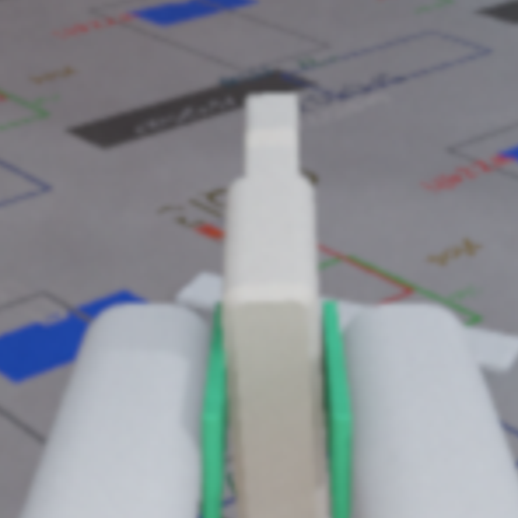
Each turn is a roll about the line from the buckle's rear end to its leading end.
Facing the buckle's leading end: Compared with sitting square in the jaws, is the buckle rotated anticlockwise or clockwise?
clockwise
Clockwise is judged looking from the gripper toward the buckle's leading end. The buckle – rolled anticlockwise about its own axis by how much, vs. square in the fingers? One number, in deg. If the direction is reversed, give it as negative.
3
